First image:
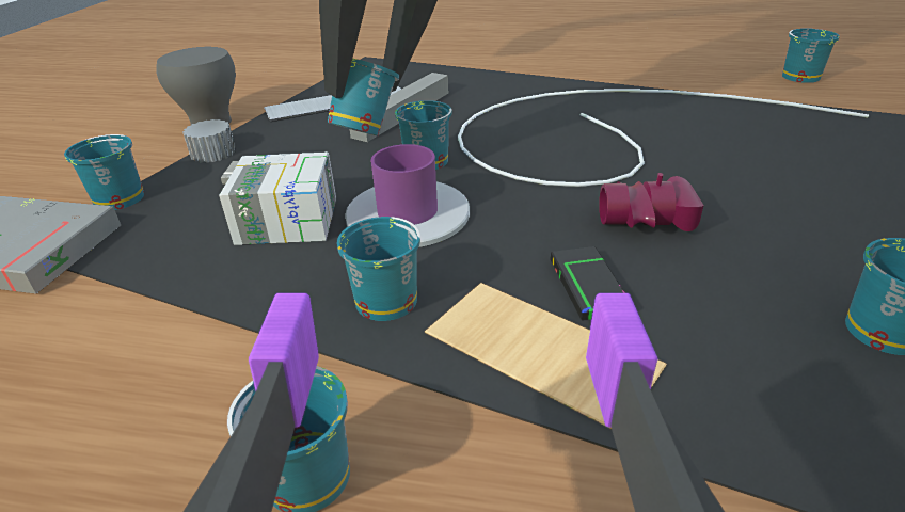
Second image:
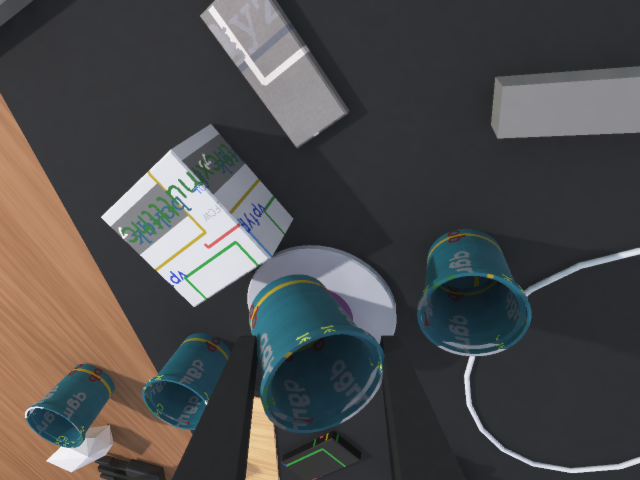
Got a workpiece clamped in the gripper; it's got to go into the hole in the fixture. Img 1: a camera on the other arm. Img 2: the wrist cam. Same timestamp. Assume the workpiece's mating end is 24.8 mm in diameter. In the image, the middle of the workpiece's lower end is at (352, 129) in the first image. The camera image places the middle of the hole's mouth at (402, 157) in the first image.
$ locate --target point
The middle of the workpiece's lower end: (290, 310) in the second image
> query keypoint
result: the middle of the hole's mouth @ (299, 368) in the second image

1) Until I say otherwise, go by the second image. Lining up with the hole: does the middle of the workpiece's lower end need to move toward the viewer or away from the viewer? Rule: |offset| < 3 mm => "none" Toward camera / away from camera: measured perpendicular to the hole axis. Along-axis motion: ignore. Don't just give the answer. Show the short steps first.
The second image: leading end at (290, 310), hole at (299, 368)
The first image: leading end at (352, 129), hole at (402, 157)
Let g be the gap along the axis, d the offset away from the second image's camera, and s the offset to the right in the second image
s ≈ -8.9 mm
In the second image it looks -14.5 mm out along the axis: 0.76 g + 0.64 d + 0.02 s = -14.5
In the first image it looks 15.5 mm out along the axis: 0.9 g - 0.38 d + 0.21 s = 15.5
Solving: g = 6.6 mm, d = -30.2 mm
Answer: Away

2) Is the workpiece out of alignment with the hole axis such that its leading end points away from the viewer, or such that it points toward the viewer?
Away

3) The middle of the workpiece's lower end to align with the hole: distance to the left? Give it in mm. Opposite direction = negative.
-8.9
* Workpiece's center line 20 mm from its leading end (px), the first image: (362, 87)
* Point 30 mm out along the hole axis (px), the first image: (397, 94)
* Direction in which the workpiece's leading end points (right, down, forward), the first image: [-0.25, 0.96, 0.12]
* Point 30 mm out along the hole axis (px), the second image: (273, 448)
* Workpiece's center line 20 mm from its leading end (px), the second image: (312, 355)
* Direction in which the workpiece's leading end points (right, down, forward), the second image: [-0.34, -0.43, 0.84]
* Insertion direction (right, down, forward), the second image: [0.21, -0.50, 0.84]
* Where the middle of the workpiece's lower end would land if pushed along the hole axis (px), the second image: (296, 296)
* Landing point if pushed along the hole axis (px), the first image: (354, 142)
